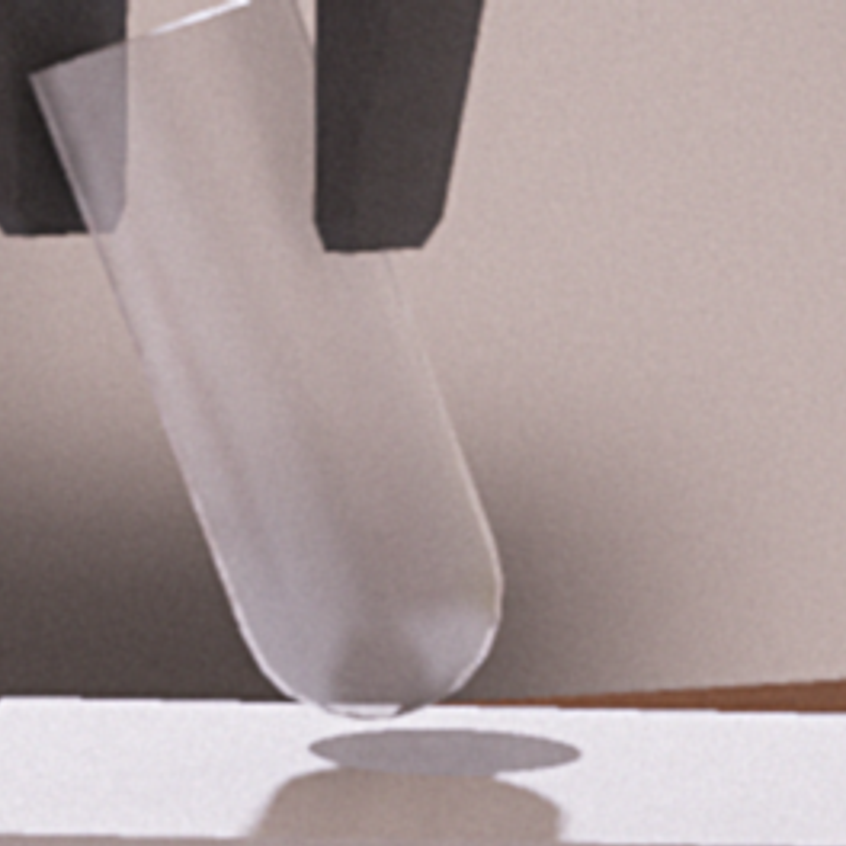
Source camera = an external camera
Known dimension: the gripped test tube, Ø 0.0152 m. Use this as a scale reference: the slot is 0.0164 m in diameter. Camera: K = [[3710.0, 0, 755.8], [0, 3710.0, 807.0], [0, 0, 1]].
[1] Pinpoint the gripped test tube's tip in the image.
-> (413, 708)
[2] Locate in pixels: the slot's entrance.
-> (445, 750)
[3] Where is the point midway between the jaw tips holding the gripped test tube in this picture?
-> (215, 242)
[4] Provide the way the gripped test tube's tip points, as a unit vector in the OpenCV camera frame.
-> [0.32, 0.91, 0.25]
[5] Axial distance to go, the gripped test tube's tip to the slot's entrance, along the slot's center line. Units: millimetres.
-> 3.2 mm
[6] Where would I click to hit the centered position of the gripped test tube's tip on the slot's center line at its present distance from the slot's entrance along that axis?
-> (446, 697)
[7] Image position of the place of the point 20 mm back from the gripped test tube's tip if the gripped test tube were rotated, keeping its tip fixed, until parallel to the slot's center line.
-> (420, 360)
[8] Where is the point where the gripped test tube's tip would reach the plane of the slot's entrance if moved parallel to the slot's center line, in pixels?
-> (412, 762)
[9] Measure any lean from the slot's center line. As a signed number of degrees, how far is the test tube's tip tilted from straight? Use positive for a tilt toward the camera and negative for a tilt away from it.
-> -3°
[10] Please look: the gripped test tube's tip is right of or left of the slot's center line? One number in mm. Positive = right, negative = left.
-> -1.9
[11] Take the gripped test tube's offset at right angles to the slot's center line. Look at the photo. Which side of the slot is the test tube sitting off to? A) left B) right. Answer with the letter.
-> A
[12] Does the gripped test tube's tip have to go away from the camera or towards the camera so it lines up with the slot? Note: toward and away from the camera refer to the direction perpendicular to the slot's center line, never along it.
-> away
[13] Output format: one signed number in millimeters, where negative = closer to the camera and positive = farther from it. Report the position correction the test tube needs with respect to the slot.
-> 4.3
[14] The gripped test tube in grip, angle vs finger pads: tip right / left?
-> right
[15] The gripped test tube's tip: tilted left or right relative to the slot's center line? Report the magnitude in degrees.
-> 21° right
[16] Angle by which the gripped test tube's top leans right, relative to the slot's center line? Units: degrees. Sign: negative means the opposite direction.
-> -21
